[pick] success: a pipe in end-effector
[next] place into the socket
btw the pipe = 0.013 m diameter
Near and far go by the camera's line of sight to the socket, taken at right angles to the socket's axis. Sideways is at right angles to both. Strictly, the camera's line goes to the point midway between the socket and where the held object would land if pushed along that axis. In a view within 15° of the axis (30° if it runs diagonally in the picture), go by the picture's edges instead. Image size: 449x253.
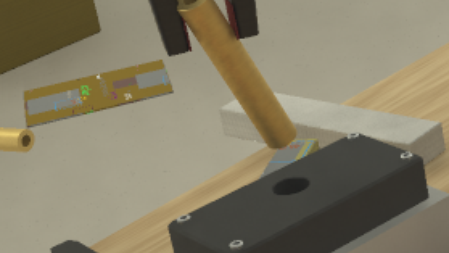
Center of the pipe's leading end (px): (281, 137)
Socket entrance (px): (291, 185)
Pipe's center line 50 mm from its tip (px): (227, 53)
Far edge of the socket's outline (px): (289, 177)
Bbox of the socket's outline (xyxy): [272, 176, 309, 194]
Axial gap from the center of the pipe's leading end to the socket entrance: 23.3 mm
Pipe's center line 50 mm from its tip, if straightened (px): (259, 26)

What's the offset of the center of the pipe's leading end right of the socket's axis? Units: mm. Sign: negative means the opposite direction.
+0.2

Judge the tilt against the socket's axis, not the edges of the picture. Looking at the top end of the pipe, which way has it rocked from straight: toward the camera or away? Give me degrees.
Toward the camera, 16°

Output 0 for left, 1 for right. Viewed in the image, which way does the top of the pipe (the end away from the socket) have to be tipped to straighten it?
1
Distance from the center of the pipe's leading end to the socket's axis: 1.4 mm
